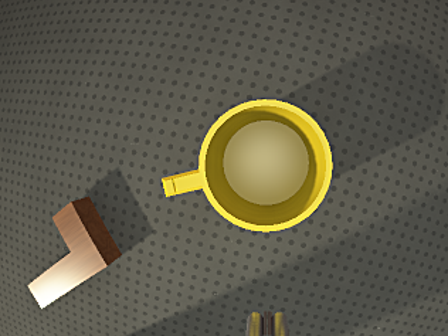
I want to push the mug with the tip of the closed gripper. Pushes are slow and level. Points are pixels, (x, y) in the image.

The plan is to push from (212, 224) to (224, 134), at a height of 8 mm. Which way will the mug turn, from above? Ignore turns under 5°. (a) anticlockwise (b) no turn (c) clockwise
c
